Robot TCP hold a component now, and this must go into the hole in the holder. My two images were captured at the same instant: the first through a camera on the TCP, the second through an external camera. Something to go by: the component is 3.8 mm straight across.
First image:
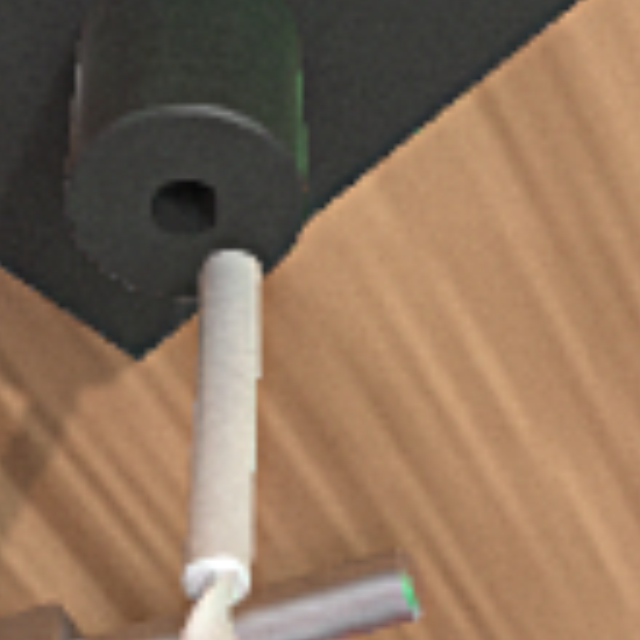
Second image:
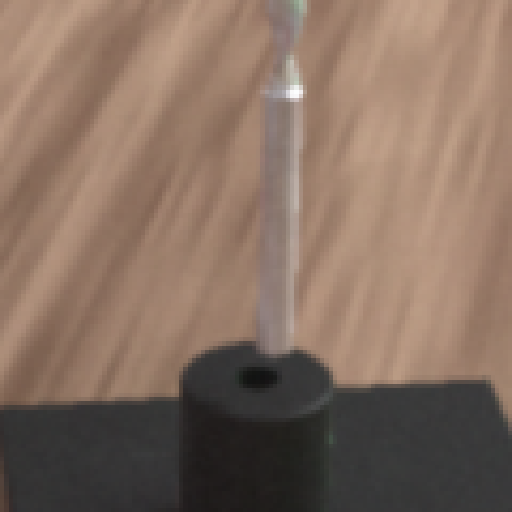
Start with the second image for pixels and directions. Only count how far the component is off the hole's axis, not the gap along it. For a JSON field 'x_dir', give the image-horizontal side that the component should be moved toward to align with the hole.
left
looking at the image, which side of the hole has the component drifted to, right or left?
right
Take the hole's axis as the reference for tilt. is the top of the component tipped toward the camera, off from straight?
no
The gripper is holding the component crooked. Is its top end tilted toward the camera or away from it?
away
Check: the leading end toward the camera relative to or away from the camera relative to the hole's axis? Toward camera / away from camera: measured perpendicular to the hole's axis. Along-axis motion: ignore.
toward
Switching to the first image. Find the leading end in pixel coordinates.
[231, 270]
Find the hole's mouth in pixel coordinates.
[185, 208]
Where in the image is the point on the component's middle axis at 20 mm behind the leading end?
[221, 473]
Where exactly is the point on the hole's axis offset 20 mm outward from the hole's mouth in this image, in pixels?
[181, 407]
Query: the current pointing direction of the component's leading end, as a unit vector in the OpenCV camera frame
[0.04, -0.72, 0.69]
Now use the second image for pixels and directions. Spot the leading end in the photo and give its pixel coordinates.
[274, 350]
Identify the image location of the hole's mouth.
[257, 377]
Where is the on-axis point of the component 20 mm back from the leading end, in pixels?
[279, 174]
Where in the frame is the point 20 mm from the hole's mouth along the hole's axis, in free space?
[262, 210]
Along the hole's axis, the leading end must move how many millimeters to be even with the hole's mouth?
5 mm
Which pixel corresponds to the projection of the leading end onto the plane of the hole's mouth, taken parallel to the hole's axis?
[272, 392]
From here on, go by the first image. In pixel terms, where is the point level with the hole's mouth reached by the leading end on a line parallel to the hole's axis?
[231, 223]
